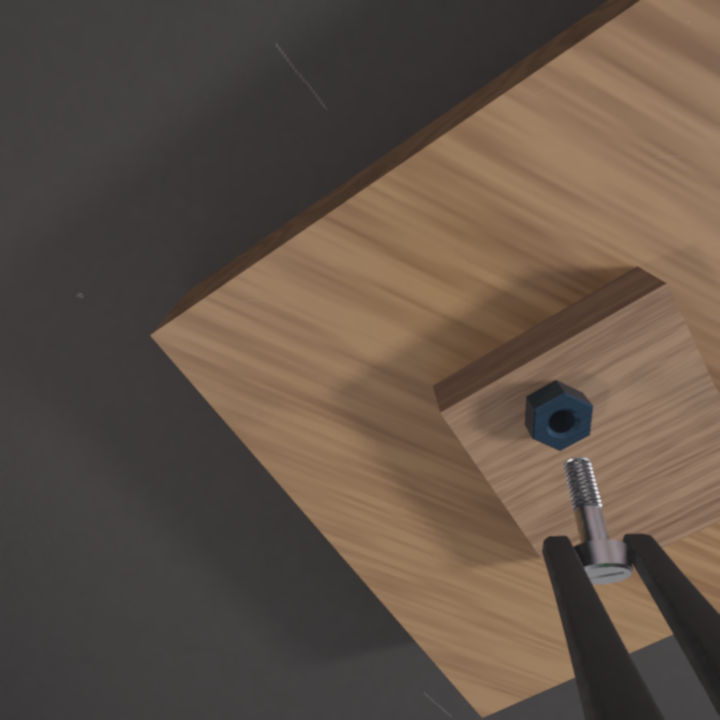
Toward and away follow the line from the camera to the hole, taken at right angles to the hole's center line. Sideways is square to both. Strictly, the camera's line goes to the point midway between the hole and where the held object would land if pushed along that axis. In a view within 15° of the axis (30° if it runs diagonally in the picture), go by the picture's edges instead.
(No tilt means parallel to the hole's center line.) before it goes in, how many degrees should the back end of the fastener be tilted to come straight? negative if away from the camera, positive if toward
+23°
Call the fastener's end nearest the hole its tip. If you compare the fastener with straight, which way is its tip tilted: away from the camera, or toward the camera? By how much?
Toward the camera, 23 degrees
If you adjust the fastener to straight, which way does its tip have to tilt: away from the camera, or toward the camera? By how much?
Away from the camera, 23 degrees
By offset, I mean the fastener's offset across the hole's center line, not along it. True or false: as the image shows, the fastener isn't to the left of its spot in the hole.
False
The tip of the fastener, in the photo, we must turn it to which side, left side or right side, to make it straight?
left
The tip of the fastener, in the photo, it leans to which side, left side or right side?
right
